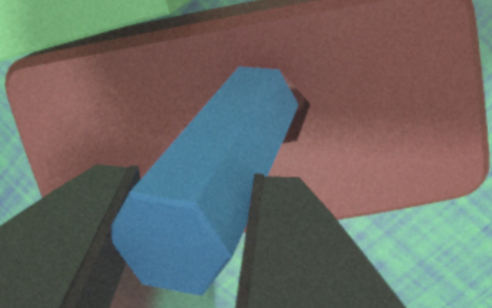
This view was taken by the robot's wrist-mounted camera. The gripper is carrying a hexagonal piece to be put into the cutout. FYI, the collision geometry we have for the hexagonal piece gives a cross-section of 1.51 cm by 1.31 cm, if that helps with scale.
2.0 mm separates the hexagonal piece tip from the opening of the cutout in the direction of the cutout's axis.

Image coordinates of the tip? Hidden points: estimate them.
(259, 100)
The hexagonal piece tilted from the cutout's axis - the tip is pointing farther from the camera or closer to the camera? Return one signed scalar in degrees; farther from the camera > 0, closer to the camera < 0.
-3
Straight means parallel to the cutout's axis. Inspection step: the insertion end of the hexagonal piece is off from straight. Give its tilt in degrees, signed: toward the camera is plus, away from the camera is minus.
3°
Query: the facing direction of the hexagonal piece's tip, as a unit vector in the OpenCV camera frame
[0.16, -0.23, 0.96]
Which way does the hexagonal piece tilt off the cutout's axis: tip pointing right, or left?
Right
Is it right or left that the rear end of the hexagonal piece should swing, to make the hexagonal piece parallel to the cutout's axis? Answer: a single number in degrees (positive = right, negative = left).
5
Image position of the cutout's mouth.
(268, 111)
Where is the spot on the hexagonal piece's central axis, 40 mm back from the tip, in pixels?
(189, 211)
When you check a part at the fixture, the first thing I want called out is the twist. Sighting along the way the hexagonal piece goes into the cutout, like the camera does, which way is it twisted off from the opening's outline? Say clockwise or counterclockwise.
clockwise
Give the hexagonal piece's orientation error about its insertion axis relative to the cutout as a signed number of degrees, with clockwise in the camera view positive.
13°
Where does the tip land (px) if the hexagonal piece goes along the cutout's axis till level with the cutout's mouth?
(260, 96)
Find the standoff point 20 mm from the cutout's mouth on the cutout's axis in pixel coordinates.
(256, 154)
